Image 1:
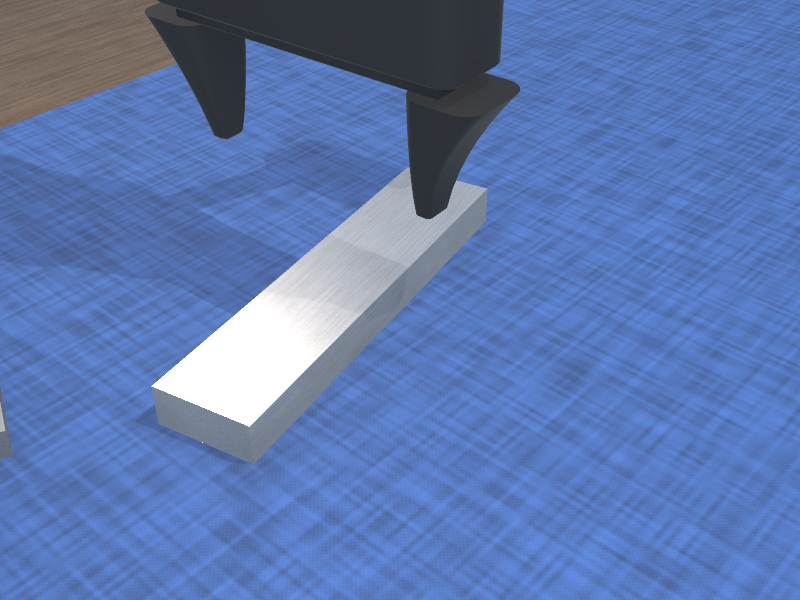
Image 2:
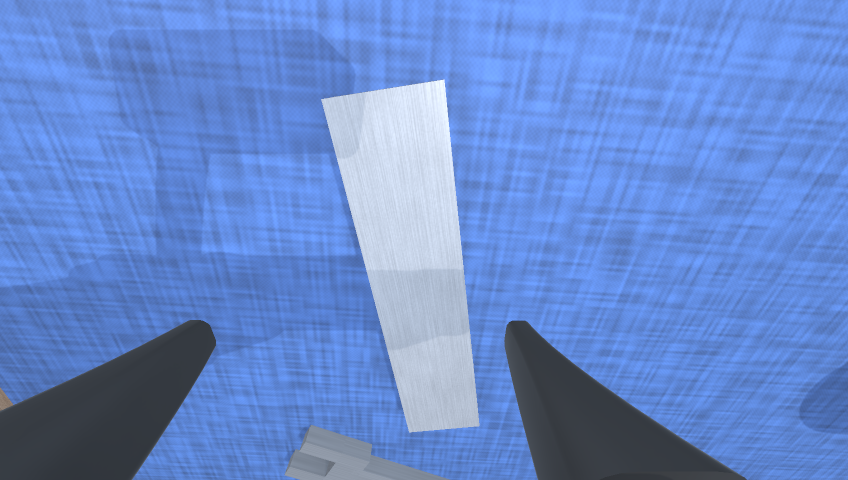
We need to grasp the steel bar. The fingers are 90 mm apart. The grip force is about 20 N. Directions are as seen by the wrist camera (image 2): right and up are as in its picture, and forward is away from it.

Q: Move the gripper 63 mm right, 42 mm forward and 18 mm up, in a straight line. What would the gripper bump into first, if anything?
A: The steel bar

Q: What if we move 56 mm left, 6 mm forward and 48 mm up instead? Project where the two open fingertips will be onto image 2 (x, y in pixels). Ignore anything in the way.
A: [53, 181] and [328, 181]

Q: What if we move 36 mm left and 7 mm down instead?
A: [96, 355] and [389, 355]
